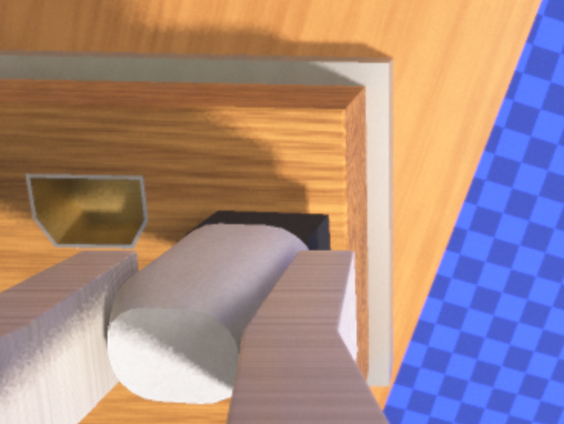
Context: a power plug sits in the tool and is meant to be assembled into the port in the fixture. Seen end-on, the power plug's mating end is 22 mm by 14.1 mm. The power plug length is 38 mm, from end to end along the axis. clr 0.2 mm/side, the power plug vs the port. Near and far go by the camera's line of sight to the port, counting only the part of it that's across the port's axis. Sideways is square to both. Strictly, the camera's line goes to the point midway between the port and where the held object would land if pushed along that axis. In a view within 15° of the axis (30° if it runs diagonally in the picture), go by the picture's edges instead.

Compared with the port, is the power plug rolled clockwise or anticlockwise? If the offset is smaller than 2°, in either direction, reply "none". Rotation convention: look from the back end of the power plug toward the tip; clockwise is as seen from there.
none
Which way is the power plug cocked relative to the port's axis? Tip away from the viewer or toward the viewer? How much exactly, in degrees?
5° toward
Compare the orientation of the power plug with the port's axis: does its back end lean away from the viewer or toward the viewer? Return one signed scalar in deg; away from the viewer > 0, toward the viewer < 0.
5
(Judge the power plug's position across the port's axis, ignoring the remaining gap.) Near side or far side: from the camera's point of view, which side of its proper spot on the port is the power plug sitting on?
Near side
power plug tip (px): (276, 245)
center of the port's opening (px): (89, 212)
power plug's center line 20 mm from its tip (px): (231, 293)
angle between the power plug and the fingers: 7°
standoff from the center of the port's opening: 9.0 mm
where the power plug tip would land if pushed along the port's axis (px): (287, 229)
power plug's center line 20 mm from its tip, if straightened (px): (243, 293)
